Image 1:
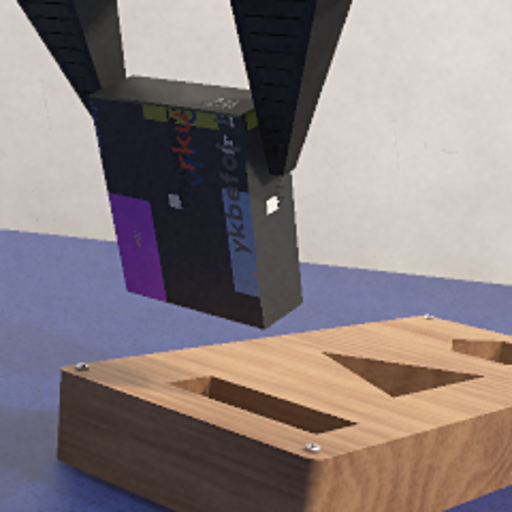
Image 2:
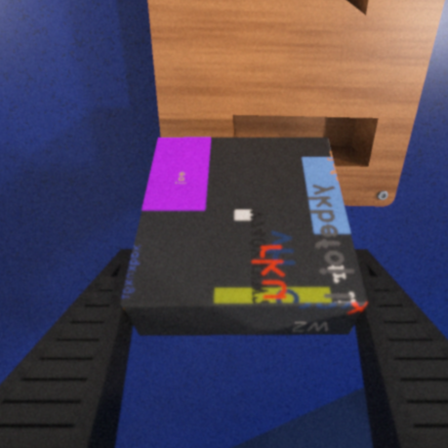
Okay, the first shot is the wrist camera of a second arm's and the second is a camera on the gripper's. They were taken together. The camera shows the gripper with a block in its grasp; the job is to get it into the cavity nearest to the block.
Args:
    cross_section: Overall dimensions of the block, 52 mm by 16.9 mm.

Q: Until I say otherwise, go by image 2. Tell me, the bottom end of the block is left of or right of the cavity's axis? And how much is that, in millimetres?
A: left, 22 mm

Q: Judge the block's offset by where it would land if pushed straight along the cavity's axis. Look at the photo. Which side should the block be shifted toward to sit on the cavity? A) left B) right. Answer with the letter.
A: B

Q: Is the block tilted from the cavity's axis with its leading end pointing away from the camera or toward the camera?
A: toward

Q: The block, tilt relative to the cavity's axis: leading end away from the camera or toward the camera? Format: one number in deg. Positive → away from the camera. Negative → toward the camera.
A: -20.2

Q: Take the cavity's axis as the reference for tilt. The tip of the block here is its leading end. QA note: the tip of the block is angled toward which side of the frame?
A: Right

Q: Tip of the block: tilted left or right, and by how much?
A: Right by 4.9°

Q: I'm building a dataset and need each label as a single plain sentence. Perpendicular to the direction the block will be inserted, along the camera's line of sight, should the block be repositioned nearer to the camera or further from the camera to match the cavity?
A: It should be repositioned further from the camera.

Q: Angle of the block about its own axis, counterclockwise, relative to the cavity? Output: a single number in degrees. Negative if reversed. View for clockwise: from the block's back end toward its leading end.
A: 1.2
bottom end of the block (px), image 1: (212, 298)
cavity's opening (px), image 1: (259, 403)
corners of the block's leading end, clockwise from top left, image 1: (129, 292), (165, 270), (300, 305), (264, 330)
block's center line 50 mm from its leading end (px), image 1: (186, 119)
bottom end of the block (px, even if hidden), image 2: (243, 157)
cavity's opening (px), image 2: (303, 141)
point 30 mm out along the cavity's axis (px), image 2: (316, 171)
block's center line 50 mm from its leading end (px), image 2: (244, 296)
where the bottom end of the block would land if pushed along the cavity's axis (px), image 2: (243, 135)
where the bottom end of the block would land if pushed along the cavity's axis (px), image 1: (203, 381)

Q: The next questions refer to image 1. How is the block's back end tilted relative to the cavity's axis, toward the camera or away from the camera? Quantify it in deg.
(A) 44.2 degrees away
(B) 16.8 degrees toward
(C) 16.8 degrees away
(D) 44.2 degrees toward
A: B

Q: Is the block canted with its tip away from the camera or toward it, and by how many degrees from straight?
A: Tip away from the camera, 16.8°
